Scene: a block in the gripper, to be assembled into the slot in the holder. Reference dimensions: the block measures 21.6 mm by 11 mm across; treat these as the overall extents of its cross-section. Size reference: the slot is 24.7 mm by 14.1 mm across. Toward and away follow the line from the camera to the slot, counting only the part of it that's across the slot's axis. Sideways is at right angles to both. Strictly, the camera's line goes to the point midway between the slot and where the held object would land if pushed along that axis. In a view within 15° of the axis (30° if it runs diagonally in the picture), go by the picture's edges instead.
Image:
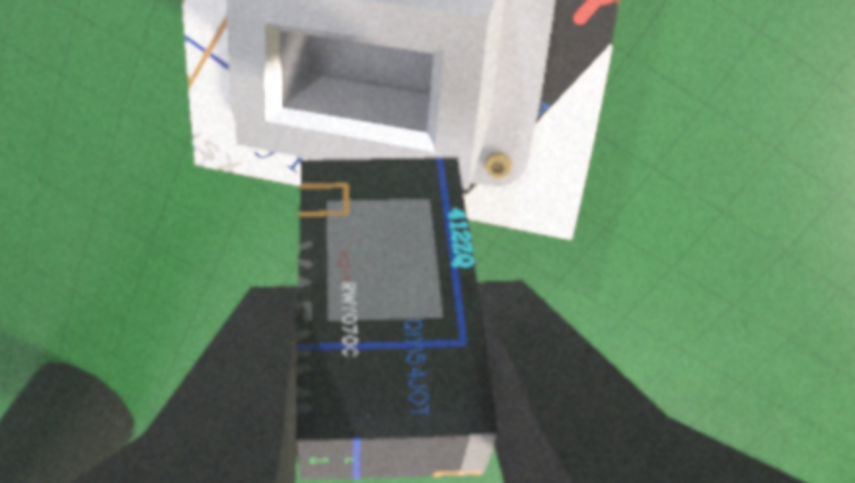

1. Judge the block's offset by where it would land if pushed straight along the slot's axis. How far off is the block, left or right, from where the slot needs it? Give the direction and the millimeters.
10.8 mm right
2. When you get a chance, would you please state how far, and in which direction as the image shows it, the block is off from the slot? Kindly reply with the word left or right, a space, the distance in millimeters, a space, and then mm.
right 10.8 mm
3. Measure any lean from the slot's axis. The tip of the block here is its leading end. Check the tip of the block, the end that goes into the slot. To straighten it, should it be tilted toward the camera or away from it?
Away from it
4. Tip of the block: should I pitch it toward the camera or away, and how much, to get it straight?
Away, 4.7°
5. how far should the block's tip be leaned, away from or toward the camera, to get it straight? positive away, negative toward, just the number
+4.7°
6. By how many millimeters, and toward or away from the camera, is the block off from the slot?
2.1 mm away from the camera.
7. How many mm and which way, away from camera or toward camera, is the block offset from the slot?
2.1 mm away from the camera.
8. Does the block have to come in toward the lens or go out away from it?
in
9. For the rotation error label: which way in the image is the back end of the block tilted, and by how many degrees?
Right, 21.9°
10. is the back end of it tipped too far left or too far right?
right
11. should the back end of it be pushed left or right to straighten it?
left
